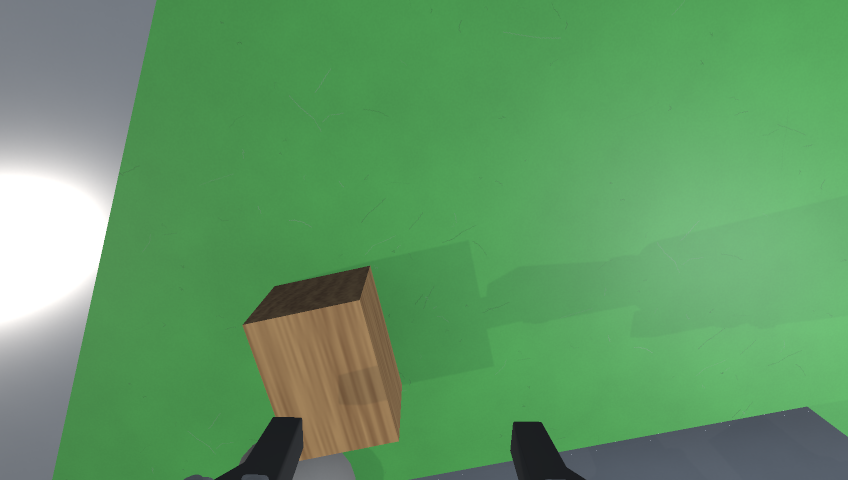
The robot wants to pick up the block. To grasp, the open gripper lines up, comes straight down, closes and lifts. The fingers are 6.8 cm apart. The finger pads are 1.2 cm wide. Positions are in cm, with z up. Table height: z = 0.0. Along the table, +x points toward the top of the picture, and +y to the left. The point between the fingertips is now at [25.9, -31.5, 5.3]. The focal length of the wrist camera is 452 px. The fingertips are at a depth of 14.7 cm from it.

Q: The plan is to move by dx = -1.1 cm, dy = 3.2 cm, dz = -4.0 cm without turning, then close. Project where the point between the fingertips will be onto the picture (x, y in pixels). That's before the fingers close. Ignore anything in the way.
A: [334, 393]

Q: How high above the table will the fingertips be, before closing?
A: 1.3 cm

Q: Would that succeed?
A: Yes.

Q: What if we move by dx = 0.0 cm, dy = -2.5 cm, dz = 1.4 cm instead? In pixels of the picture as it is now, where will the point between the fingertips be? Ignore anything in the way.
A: [491, 467]
